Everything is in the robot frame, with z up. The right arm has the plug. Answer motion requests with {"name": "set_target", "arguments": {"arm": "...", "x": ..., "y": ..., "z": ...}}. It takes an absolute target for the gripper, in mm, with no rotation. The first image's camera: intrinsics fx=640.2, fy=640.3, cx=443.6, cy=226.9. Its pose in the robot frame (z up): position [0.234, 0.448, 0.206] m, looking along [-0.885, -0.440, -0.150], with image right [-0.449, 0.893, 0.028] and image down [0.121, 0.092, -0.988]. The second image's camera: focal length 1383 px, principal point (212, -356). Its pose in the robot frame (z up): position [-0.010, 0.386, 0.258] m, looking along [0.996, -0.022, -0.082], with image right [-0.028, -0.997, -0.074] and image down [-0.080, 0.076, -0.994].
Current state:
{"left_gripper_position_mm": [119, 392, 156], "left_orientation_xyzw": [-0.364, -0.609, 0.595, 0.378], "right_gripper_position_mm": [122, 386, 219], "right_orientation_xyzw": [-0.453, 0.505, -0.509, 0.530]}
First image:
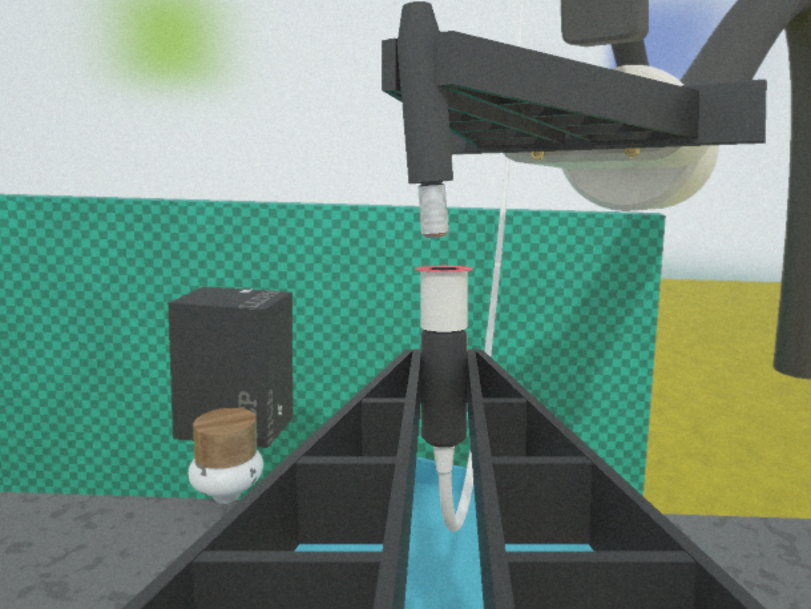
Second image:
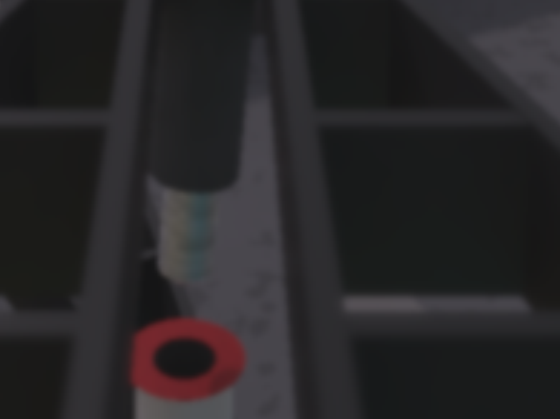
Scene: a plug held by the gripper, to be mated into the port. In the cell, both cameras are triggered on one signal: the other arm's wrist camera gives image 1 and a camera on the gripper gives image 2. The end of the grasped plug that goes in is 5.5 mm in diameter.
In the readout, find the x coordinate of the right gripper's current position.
122 mm
